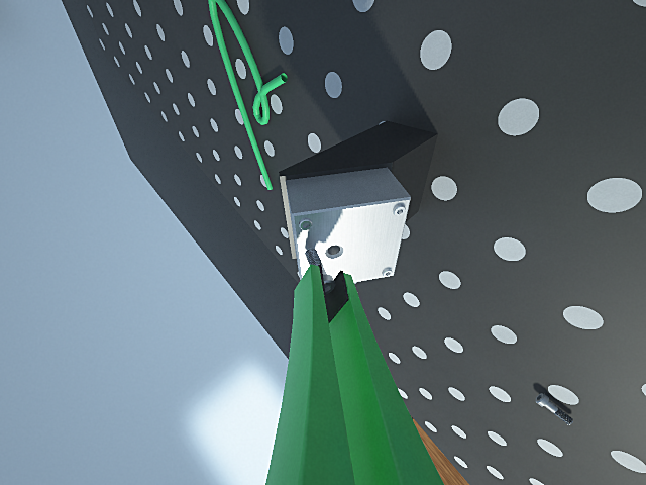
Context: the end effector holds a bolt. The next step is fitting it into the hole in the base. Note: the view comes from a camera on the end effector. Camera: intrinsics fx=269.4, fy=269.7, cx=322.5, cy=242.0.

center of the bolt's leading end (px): (310, 251)
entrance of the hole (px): (334, 251)
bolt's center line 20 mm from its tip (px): (323, 283)
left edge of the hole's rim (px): (328, 253)
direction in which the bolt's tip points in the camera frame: [-0.31, -0.66, 0.69]
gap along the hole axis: 2.1 mm
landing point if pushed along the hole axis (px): (309, 249)
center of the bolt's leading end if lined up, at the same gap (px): (335, 254)
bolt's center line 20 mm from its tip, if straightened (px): (318, 284)
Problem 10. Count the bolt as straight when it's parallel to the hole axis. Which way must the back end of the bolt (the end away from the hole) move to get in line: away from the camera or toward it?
Toward it
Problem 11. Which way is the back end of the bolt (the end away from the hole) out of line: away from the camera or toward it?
Away from the camera
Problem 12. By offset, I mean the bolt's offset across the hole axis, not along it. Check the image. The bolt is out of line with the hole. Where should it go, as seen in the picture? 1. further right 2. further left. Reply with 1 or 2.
1
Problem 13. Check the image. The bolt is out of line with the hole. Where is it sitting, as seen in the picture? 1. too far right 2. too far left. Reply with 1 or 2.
2
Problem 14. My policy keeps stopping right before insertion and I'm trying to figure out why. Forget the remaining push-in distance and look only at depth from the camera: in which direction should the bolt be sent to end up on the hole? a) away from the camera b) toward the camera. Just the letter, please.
a
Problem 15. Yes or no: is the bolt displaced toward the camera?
Yes
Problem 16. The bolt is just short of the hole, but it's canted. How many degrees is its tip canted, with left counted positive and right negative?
+6.5°
